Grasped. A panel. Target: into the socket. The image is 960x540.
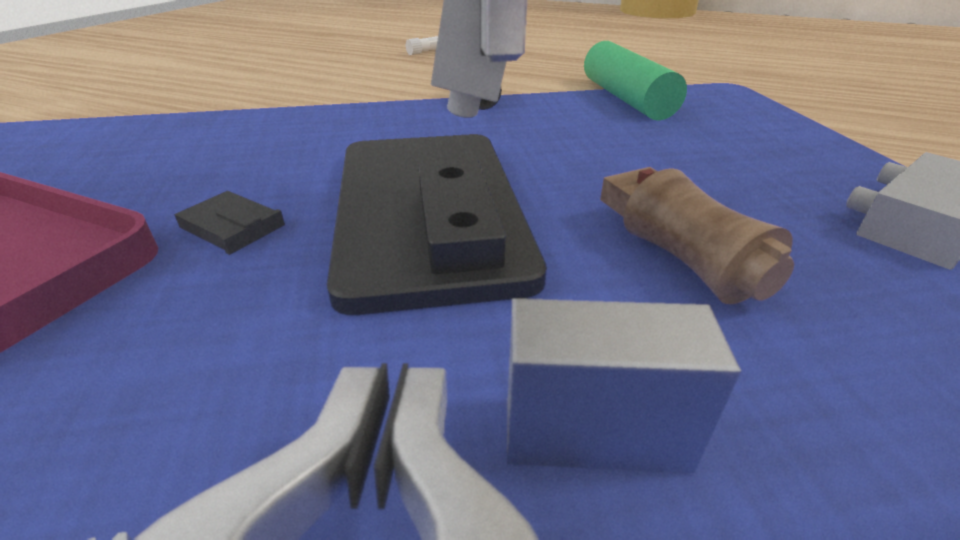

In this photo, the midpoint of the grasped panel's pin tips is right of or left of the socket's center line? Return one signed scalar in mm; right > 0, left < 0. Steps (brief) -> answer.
Bottom at (468, 93), socket at (456, 194)
Gap along the axis ≈ 29.6 mm
Pushed straight in, it lands at (469, 187)
Its miss has a component of 12.9 px right
Scale that way ≈ 3.15 px/mm
Offset = 12.9 / 3.15 = 4.1 mm
So: 4.1

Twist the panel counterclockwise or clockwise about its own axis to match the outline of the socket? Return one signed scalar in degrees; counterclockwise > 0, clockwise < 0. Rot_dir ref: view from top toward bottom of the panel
14

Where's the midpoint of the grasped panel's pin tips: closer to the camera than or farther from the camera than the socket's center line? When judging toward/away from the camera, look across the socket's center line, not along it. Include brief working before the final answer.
Bottom at (468, 93), socket at (456, 194)
Gap along the axis ≈ 29.6 mm
Pushed straight in, it lands at (469, 187)
Its miss has a component of 6.8 px farther from the camera
Scale that way ≈ 1.47 px/mm
Offset = 6.8 / 1.47 = 4.6 mm
So: Farther

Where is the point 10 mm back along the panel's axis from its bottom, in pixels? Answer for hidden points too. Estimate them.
(475, 58)

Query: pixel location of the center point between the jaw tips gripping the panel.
(479, 29)

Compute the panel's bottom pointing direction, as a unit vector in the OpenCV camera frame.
[-0.21, 0.77, 0.60]

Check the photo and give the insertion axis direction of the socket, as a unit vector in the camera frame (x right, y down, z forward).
[0.00, 0.80, 0.60]

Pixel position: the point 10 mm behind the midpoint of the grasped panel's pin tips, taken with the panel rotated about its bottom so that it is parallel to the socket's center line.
(467, 56)

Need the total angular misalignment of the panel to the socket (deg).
12
